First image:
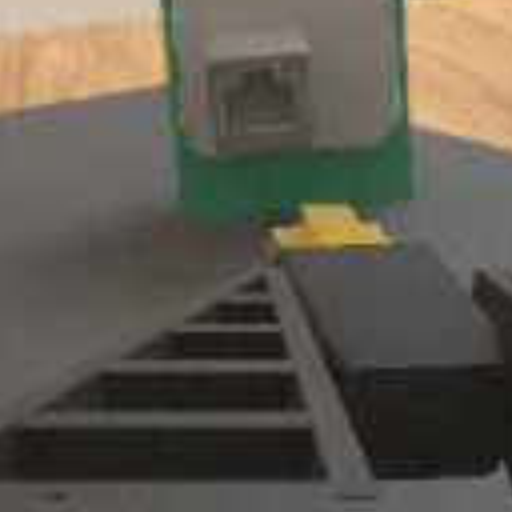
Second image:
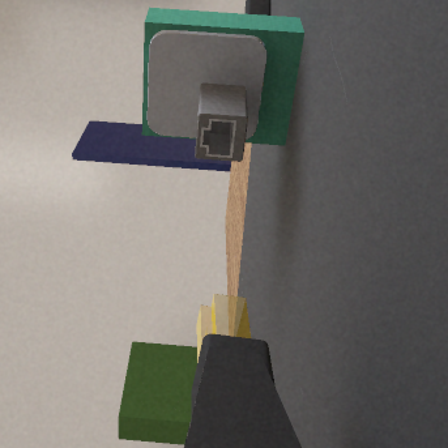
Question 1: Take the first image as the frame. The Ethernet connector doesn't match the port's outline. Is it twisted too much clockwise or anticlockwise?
clockwise

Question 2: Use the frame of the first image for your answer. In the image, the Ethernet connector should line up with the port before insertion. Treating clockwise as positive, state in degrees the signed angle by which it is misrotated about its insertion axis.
+5.2°

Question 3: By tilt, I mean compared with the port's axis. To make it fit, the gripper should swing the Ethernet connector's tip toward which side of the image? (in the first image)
Right

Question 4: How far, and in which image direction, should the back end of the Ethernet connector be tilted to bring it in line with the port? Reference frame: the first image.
5.9° to the left

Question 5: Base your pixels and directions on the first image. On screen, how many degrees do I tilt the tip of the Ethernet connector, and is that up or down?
1.6°, down

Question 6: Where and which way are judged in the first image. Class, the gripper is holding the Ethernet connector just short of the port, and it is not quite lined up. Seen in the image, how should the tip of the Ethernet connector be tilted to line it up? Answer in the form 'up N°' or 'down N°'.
down 1.6°

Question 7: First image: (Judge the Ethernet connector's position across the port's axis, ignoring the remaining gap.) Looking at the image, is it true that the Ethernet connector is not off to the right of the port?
No

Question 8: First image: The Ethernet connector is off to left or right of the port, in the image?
Right
